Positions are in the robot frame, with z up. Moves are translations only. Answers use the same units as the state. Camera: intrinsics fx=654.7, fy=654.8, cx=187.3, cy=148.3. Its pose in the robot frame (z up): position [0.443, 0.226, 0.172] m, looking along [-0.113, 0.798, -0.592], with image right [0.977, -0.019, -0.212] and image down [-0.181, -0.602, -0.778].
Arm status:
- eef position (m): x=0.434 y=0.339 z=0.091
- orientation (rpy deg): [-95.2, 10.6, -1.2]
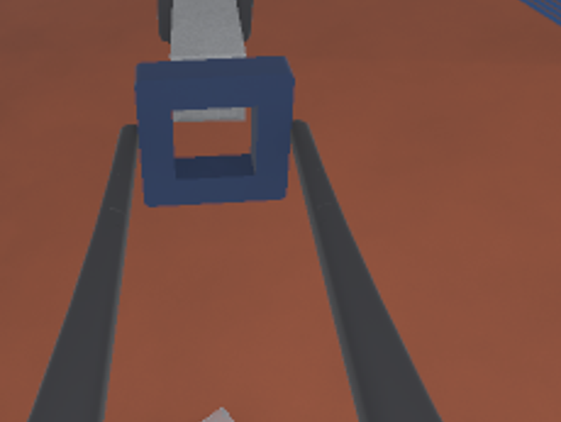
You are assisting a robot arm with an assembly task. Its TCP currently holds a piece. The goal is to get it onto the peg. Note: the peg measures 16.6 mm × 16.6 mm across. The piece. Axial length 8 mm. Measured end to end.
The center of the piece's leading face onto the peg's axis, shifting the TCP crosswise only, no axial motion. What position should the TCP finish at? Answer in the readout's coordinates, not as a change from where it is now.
x=0.434 y=0.339 z=0.096
